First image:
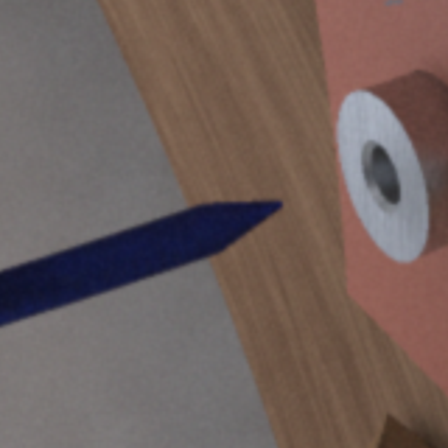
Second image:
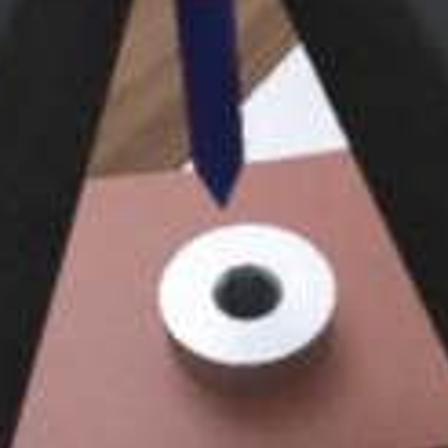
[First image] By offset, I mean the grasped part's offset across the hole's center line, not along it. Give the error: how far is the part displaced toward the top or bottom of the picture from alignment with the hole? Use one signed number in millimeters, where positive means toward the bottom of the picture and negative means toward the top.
-1 mm
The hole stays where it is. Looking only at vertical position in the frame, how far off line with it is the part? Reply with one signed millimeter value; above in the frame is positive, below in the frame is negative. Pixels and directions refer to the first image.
+1 mm
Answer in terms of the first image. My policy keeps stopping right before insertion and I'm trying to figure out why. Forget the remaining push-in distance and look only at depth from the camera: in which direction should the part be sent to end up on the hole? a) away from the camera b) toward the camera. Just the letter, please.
b
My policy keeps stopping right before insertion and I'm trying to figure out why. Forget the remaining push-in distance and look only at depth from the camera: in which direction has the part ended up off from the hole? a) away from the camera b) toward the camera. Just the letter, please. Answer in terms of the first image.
a
